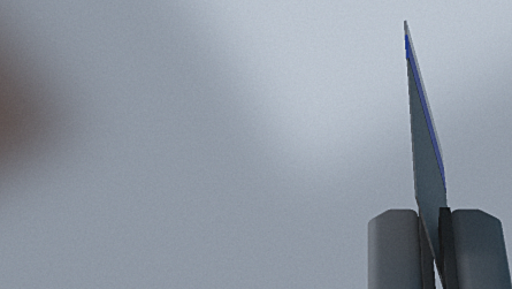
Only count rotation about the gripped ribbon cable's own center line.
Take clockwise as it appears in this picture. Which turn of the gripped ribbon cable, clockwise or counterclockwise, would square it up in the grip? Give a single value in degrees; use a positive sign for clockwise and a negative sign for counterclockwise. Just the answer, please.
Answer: 14
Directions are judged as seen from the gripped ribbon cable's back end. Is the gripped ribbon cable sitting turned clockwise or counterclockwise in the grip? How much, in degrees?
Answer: counterclockwise, 14 degrees
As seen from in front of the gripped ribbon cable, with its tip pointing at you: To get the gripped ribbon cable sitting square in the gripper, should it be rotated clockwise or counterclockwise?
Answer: counterclockwise
